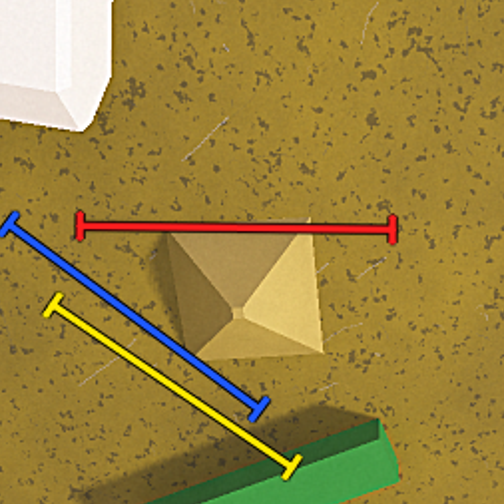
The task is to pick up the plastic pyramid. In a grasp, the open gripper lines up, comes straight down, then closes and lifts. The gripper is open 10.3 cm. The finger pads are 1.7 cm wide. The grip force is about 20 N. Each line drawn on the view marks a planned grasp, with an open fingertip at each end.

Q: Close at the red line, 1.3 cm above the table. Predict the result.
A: The fingers miss it, and close on air.
